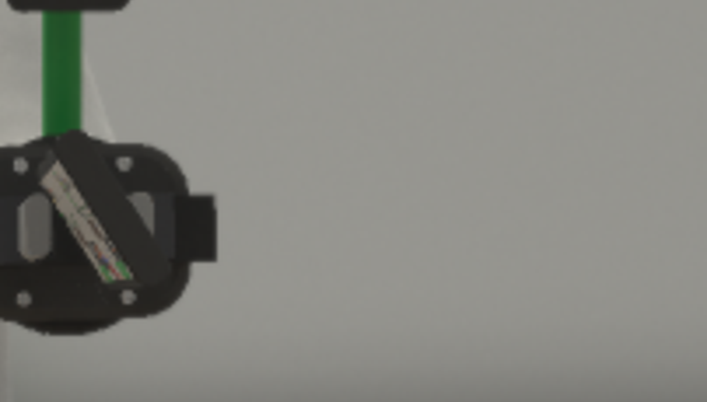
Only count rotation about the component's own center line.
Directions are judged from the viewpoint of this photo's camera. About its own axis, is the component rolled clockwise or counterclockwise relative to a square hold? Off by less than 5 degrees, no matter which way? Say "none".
Counterclockwise
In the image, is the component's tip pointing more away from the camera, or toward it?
Toward
